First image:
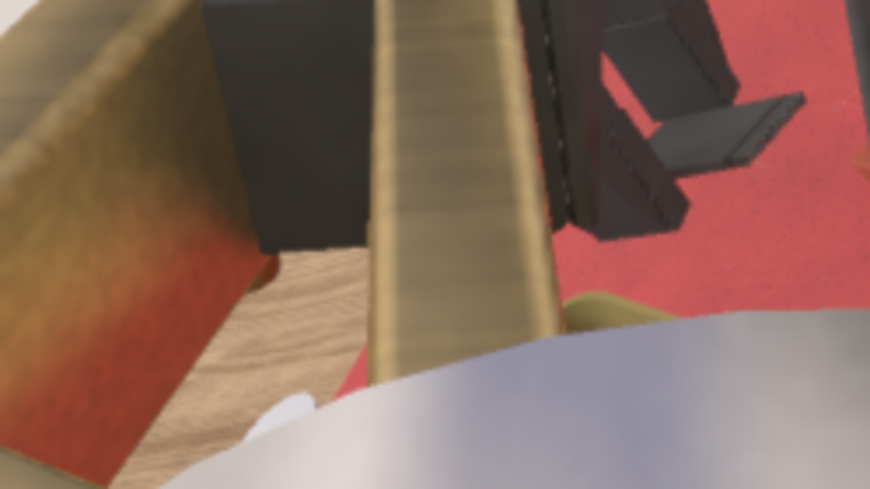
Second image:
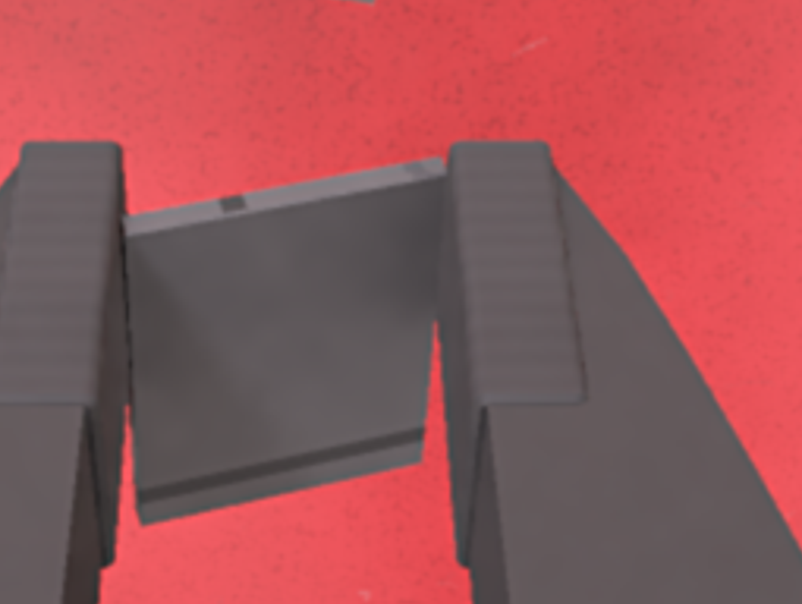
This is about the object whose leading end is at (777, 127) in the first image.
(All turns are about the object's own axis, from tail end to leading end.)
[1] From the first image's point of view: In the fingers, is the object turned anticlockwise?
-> No
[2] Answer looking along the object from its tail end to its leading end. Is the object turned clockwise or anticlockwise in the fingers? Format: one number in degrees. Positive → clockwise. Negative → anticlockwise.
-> -17.0
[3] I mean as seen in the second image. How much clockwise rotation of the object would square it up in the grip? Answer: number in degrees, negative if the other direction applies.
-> +17.0
